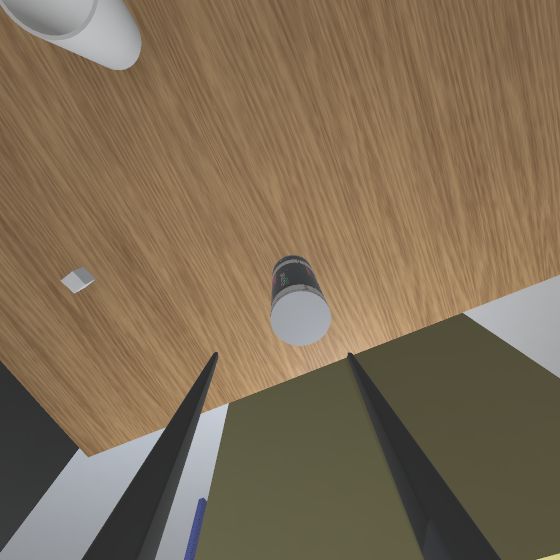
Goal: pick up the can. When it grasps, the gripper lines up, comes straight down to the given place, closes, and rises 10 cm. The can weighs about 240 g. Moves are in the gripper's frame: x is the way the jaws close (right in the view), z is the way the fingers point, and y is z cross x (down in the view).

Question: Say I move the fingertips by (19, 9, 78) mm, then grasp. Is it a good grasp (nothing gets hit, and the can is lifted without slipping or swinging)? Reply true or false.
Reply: true

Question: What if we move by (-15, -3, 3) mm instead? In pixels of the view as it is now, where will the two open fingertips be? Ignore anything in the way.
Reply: (195, 348) and (322, 348)

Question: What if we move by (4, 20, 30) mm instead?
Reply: (232, 355) and (340, 355)

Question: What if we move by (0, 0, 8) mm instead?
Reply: (220, 348) and (344, 348)
